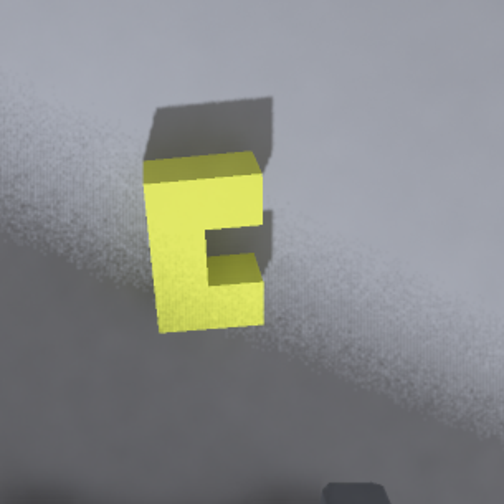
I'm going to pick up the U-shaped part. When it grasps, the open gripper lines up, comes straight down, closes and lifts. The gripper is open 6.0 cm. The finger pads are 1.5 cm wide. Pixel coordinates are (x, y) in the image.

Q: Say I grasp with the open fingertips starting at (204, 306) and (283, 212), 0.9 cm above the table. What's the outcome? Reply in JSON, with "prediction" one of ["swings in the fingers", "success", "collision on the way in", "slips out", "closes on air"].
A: {"prediction": "collision on the way in"}
